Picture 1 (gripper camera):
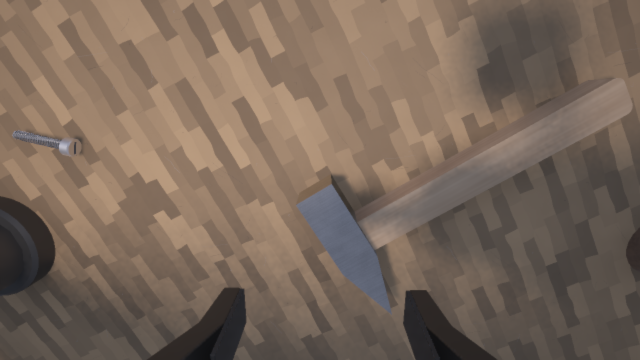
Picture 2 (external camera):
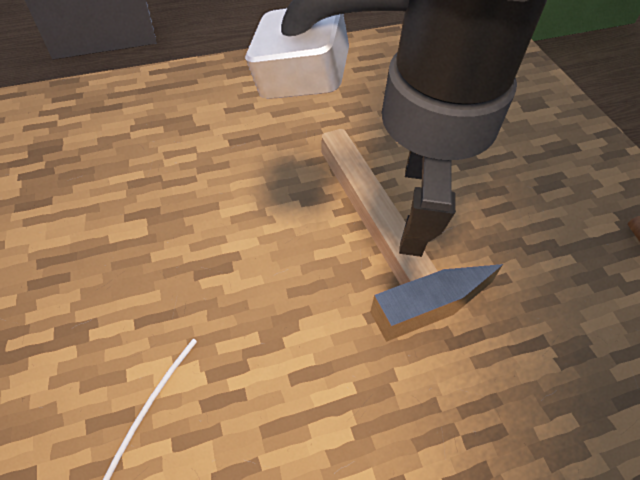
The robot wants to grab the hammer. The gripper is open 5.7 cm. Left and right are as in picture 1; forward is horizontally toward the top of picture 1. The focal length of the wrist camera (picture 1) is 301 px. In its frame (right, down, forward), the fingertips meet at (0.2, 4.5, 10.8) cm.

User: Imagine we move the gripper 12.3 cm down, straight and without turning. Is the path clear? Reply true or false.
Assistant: true
